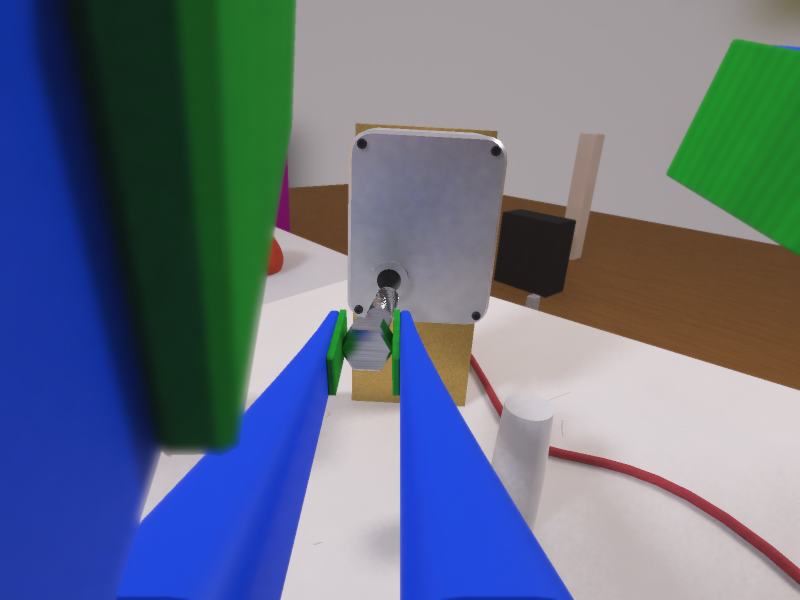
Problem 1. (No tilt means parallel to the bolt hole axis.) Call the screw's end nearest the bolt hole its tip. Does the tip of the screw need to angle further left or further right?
Further left

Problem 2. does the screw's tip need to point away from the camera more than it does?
no

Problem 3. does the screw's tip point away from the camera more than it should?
yes

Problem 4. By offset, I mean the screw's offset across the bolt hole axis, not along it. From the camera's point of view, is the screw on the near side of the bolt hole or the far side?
The far side.

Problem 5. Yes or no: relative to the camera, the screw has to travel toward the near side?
Yes
